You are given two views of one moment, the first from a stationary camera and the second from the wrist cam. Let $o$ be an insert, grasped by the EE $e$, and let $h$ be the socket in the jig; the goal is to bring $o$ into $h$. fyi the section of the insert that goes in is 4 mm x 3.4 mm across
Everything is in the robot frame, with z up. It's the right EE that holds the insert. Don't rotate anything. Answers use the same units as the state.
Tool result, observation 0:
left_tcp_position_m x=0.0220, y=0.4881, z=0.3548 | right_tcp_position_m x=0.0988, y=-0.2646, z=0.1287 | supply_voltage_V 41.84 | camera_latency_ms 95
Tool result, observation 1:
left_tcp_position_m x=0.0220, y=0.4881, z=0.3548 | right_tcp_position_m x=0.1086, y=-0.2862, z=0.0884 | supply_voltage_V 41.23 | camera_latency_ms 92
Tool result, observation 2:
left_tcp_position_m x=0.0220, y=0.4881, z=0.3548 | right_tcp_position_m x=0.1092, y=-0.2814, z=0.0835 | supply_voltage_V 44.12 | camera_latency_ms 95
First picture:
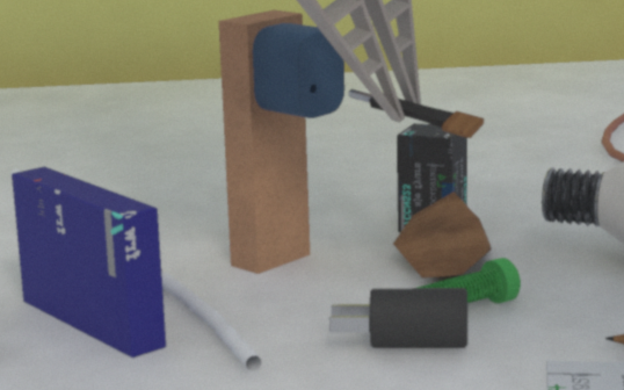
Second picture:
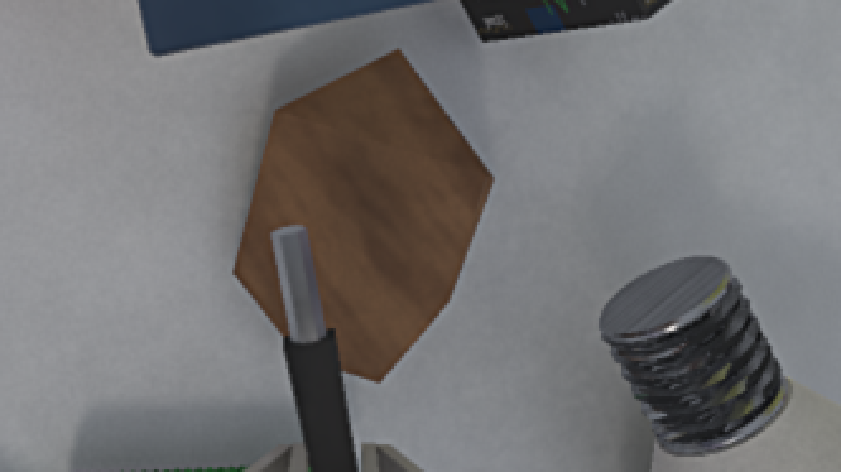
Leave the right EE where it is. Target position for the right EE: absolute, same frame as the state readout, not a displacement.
x=0.1092, y=-0.2814, z=0.0835
